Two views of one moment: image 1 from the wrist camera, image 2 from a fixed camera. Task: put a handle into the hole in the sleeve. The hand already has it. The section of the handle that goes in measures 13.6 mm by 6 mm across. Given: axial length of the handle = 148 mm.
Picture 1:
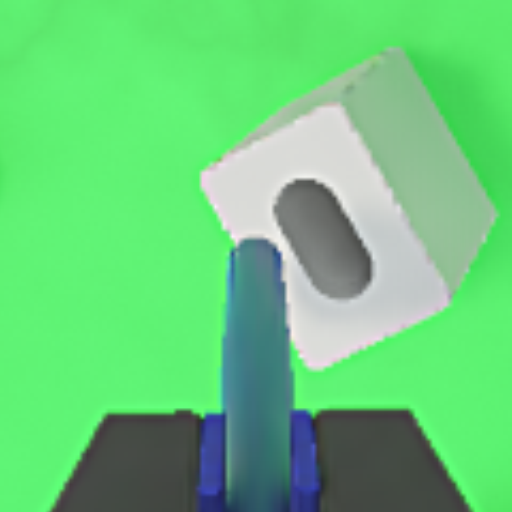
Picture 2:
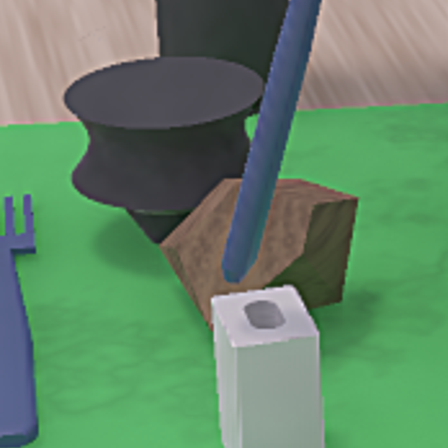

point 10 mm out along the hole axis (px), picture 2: [261, 275]
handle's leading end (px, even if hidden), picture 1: [255, 289]
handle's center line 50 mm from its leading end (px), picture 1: [257, 404]
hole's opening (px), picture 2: [264, 314]
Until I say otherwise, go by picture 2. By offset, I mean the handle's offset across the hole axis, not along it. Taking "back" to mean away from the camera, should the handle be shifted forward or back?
back
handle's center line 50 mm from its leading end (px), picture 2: [286, 75]
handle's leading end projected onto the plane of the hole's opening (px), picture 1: [279, 263]
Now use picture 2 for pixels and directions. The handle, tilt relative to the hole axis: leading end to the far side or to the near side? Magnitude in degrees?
near side, 1°
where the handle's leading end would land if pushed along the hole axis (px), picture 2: [237, 318]
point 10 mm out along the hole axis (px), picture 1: [302, 264]
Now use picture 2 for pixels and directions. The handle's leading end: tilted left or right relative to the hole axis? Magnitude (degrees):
left, 17°
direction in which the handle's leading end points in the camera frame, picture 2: [-0.28, 0.89, 0.35]
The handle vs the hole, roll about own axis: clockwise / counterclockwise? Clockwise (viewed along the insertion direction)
clockwise
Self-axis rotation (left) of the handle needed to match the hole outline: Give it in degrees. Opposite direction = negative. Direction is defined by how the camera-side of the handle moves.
-30
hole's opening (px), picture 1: [323, 239]
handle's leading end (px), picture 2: [234, 277]
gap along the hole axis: 10.5 mm
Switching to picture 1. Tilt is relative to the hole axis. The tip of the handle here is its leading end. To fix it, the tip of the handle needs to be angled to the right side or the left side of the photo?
It needs to be angled to the right side.
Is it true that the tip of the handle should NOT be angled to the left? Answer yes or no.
yes
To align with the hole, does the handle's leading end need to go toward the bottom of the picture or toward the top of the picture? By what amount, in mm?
up, 3.3 mm
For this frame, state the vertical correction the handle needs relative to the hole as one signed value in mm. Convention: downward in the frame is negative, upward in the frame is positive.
+3.3 mm
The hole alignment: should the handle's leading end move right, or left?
right
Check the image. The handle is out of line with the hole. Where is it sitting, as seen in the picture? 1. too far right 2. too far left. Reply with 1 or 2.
2
